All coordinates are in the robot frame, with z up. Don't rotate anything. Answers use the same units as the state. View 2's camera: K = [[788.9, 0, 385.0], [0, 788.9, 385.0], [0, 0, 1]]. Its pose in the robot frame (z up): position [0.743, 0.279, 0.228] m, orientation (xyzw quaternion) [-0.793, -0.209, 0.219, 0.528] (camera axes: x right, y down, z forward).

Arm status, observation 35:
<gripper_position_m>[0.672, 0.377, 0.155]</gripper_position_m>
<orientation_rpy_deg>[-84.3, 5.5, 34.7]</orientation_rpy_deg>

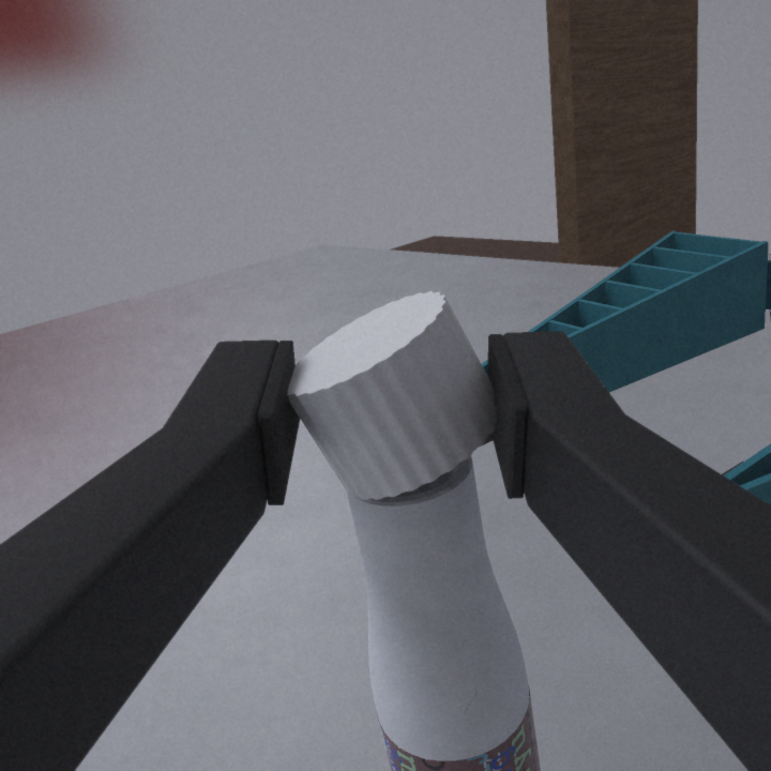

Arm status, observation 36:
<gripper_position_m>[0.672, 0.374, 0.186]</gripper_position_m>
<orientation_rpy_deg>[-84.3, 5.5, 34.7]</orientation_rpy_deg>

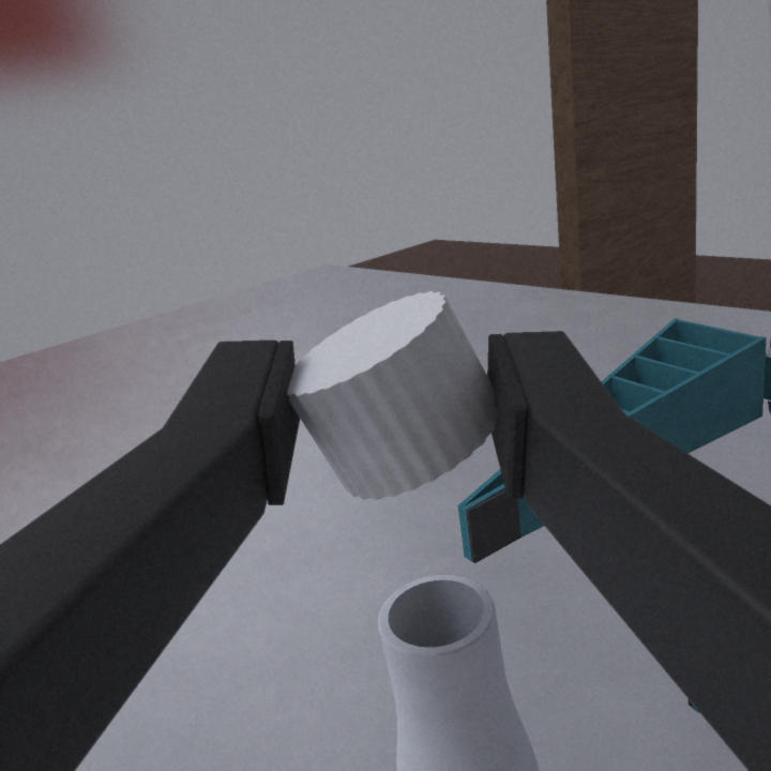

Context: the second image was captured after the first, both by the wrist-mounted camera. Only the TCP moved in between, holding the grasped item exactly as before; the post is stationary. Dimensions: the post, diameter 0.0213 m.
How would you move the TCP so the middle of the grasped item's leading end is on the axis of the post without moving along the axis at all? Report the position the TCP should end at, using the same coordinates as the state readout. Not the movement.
[0.668, 0.375, 0.186]

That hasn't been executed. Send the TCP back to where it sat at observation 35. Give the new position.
[0.672, 0.377, 0.155]

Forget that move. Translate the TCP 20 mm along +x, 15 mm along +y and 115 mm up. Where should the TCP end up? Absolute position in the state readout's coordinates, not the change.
[0.692, 0.389, 0.301]
